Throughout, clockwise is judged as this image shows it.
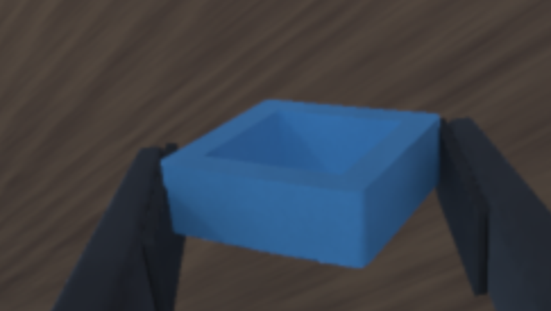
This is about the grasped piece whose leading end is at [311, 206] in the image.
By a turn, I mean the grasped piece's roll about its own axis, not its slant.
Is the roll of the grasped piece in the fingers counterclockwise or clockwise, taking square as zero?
Clockwise

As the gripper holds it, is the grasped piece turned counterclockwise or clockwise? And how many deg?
Clockwise, 29.3°
